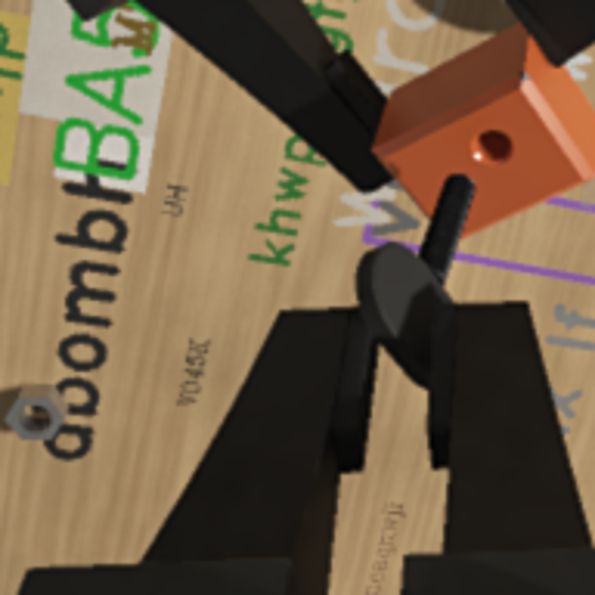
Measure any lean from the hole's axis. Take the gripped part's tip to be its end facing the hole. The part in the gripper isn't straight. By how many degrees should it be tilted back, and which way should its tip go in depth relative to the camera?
2°, tip away from the camera
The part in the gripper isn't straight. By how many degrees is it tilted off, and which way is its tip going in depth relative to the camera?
2°, tip toward the camera
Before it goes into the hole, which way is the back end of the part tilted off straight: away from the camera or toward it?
The back end is tilted 2° away from the camera.
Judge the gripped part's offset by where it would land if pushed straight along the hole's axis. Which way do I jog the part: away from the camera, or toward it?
toward
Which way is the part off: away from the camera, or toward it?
away
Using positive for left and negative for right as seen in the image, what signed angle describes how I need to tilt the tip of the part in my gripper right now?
5°
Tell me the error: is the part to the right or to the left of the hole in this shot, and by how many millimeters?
To the left, 3.1 millimeters
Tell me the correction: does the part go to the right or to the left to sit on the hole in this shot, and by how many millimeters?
To the right, 3.1 millimeters
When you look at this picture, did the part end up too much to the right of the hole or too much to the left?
left
